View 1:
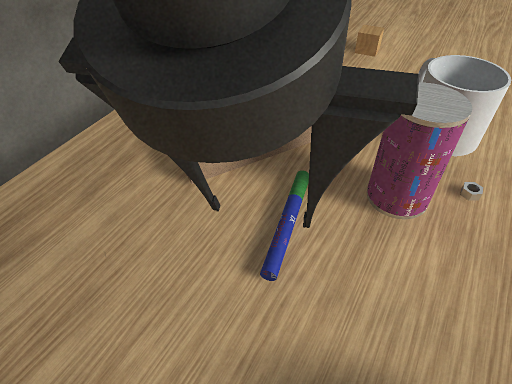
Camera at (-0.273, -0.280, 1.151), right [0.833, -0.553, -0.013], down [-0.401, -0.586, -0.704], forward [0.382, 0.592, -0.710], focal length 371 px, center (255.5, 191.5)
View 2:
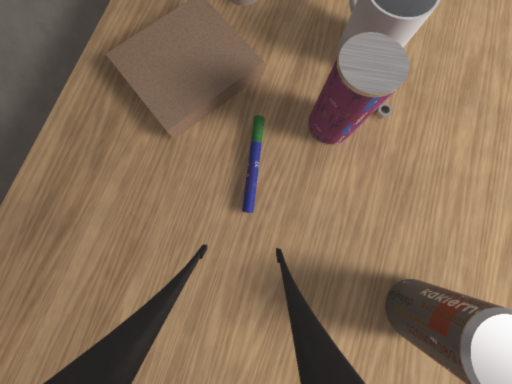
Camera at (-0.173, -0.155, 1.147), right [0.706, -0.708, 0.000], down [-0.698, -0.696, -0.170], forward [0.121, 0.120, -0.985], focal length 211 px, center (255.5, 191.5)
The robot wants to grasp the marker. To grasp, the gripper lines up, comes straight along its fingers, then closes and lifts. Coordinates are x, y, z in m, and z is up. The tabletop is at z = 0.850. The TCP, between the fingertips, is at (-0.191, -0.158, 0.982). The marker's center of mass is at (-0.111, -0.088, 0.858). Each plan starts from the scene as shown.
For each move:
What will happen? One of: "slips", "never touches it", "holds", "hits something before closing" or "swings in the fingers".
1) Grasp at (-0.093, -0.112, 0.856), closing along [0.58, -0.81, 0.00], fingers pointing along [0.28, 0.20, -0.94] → hits something before closing
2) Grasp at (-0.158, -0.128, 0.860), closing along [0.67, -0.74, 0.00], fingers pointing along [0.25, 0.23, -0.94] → holds
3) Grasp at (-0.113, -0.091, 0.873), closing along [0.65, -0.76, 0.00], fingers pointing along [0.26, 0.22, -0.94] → never touches it
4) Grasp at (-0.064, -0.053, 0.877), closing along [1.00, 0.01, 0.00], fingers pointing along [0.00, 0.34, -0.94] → never touches it
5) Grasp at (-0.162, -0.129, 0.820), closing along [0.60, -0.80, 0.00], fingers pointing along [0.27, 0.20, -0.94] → hits something before closing
